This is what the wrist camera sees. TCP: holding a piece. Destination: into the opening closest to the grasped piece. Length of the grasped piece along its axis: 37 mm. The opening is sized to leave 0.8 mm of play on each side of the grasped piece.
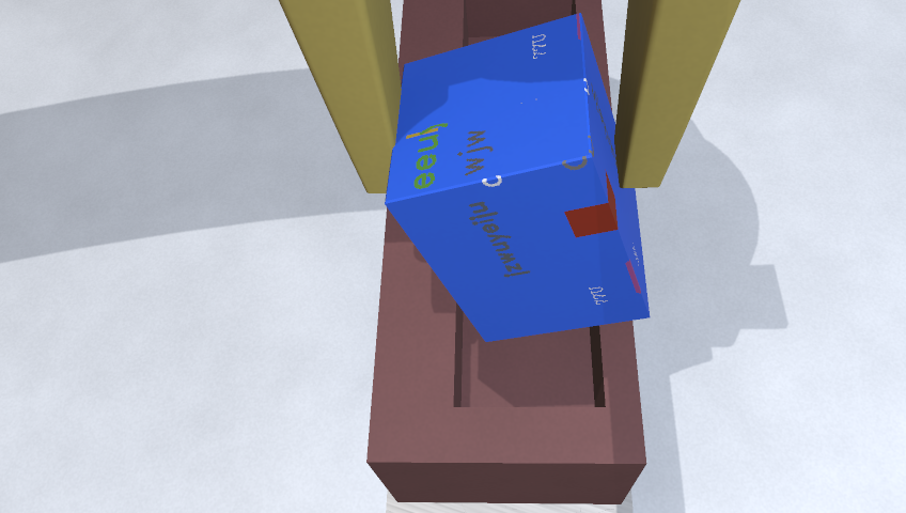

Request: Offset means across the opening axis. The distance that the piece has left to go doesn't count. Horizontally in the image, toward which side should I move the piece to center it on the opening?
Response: The left.

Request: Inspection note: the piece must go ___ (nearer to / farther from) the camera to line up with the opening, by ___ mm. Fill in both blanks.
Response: Nearer to, 4.0 mm

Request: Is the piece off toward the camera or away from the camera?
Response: away from the camera

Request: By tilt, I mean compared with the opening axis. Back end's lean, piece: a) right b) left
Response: b

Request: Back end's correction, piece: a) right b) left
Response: a

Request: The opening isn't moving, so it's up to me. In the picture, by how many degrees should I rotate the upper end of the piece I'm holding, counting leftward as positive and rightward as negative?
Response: -18°

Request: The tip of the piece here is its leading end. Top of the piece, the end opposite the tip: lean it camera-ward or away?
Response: Camera-ward
